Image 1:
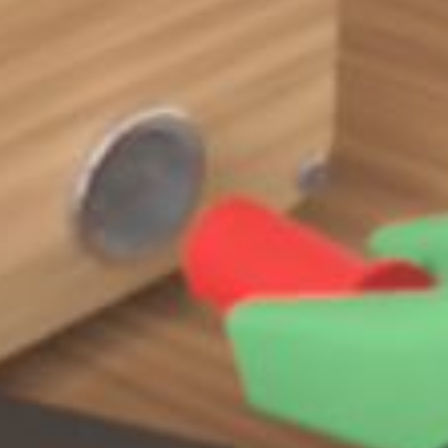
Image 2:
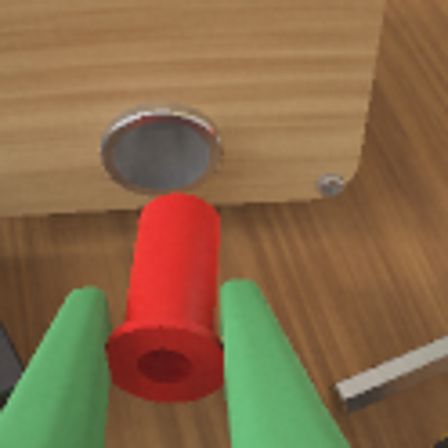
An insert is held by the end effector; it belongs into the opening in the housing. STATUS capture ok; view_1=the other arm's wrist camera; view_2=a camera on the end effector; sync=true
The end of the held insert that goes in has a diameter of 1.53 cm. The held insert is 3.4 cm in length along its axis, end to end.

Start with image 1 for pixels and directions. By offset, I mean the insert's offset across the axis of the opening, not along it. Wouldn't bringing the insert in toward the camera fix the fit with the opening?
Yes
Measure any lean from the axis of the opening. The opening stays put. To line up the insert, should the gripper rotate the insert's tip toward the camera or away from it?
Rotate the tip 8.9° toward the camera.
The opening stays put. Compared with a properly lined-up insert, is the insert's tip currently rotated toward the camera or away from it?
The tip is rotated 8.9° away from the camera.
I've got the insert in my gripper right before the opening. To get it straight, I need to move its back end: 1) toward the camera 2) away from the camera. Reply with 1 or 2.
2
